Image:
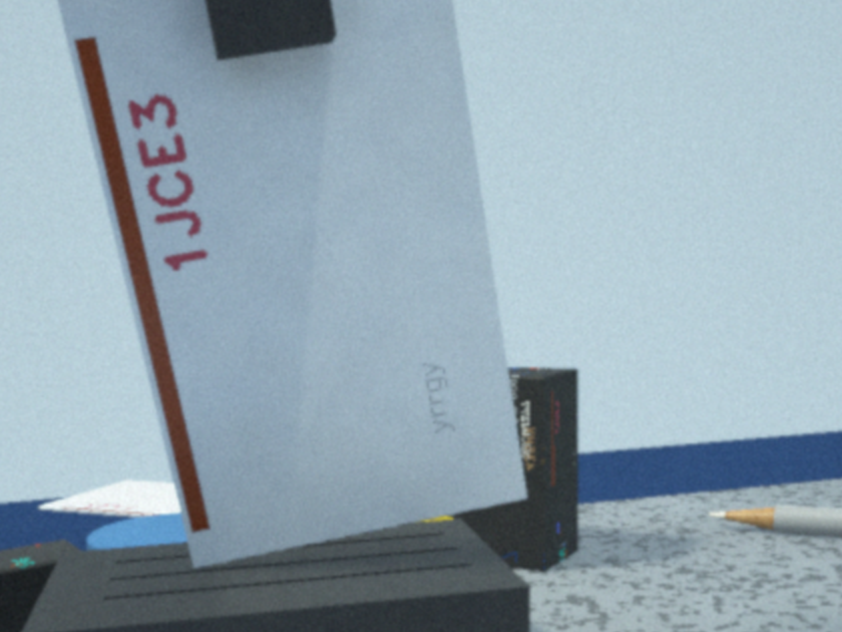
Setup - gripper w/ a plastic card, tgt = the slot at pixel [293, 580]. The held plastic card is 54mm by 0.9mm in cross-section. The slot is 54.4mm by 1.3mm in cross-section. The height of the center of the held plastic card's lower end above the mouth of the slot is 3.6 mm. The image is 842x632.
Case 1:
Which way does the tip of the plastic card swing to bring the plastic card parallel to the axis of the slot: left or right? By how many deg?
Left, 8°

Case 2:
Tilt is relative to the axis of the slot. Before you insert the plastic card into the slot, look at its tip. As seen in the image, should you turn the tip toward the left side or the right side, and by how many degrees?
The left side, 8 degrees

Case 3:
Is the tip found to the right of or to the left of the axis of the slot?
Right

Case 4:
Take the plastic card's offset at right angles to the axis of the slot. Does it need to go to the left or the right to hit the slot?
left

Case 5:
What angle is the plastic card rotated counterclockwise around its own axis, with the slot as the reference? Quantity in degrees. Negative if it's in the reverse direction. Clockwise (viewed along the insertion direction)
-1

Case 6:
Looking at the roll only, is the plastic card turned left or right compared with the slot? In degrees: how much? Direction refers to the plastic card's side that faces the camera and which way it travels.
Left, 1°

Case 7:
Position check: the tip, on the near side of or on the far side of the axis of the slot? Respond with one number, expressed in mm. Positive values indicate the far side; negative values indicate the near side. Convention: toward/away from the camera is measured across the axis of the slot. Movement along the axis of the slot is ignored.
+12.1
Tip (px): (363, 532)
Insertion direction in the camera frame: [0.04, 0.96, 0.27]
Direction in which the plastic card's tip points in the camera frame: [0.17, 0.95, 0.27]
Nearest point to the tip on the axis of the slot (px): (291, 557)
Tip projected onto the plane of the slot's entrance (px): (364, 554)
